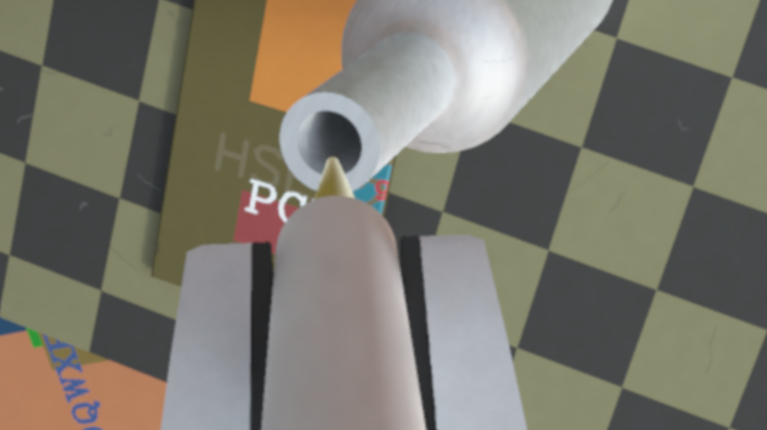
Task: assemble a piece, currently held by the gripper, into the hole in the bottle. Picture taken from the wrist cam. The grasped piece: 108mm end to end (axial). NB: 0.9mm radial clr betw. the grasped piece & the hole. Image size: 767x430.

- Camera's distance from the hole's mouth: 23.2 cm

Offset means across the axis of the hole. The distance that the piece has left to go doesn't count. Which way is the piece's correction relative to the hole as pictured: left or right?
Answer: Left

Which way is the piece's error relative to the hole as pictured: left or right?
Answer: Right
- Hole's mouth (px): (329, 143)
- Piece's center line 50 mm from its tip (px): (337, 291)
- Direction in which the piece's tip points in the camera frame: [-0.06, -0.29, 0.95]
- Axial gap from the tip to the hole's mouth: 27.0 mm

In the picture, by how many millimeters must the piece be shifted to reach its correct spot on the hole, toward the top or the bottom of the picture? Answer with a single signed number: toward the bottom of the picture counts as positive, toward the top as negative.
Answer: +6.2 mm

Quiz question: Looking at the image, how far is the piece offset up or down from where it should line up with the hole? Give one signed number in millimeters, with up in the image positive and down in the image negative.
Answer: +6.2 mm
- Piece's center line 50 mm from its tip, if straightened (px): (153, 315)
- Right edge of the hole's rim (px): (361, 146)

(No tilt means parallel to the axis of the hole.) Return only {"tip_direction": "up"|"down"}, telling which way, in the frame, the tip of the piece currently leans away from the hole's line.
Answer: {"tip_direction": "down"}

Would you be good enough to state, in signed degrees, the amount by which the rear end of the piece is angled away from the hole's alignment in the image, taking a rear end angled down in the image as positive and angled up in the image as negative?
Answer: -4°
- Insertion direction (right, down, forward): [0.29, -0.34, 0.90]
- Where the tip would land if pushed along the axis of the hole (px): (400, 106)

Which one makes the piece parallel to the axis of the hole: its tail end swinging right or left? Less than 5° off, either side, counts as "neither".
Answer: Left

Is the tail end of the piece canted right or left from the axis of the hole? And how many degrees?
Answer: Right, 20°
